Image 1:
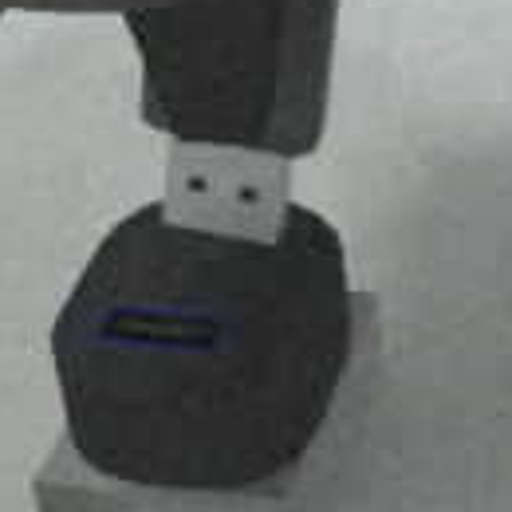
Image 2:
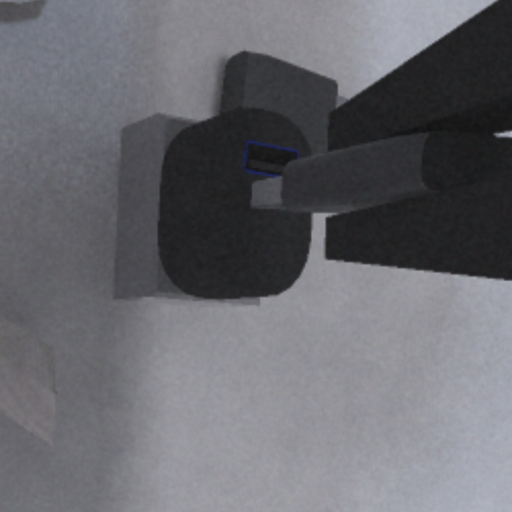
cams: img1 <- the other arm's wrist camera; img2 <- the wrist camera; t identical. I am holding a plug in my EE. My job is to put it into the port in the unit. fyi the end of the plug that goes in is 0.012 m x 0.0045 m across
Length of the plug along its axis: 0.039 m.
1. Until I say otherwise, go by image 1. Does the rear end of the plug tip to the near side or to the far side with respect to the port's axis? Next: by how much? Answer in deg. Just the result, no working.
0°

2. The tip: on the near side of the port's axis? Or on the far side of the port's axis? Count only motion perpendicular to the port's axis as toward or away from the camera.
far side

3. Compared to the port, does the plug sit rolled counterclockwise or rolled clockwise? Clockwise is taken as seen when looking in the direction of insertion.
counterclockwise

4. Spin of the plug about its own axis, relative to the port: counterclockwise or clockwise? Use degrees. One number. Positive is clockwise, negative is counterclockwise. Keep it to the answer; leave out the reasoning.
-3
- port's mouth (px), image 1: (161, 328)
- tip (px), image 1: (224, 223)
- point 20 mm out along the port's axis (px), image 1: (133, 170)
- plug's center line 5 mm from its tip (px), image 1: (227, 183)
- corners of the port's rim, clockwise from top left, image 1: (112, 307), (226, 319), (211, 351), (95, 337)
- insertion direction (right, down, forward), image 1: [0.05, 0.80, 0.59]
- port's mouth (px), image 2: (272, 160)
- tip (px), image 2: (281, 196)
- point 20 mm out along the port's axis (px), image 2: (365, 135)
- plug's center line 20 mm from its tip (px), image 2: (365, 182)
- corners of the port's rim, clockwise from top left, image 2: (247, 142), (297, 152), (296, 178), (245, 169)
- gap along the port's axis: 7.8 mm
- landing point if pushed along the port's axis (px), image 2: (248, 203)
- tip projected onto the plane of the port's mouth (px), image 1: (232, 282)
